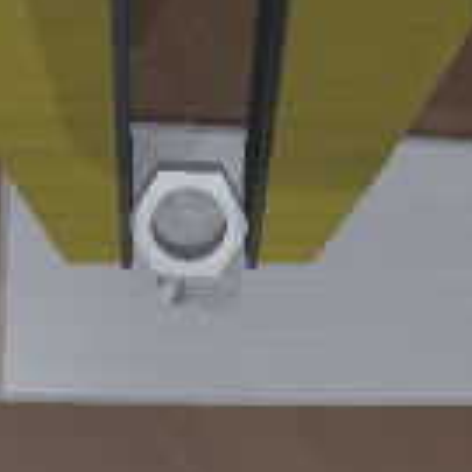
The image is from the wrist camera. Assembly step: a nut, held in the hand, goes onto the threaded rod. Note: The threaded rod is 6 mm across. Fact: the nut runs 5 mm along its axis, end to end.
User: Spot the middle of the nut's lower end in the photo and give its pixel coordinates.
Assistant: (188, 210)
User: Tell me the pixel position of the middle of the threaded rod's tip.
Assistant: (211, 280)
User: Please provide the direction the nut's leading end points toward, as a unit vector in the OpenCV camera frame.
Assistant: [0.03, -0.28, 0.96]
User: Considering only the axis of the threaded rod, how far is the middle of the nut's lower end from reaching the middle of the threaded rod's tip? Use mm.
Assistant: Hard to tell from nearly end-on: probably 0 to 10 mm. A side view would help.
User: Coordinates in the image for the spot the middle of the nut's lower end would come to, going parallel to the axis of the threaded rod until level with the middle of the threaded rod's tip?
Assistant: (175, 214)
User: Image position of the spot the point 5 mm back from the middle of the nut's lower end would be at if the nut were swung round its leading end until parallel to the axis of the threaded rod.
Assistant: (198, 207)
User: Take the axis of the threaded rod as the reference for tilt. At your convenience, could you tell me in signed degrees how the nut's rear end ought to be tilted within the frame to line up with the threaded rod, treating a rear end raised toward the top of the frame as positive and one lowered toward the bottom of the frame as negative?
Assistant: +17°
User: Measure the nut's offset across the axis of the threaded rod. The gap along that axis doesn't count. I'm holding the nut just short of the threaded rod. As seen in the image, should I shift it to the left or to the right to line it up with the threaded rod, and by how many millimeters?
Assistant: To the right, 3.7 mm
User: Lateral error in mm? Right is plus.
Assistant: -3.7 mm
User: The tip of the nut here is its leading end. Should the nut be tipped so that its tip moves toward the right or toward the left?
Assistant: Its tip should move toward the left.
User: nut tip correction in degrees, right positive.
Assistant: -9
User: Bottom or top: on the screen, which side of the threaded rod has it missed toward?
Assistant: top
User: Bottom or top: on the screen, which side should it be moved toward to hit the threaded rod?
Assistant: bottom
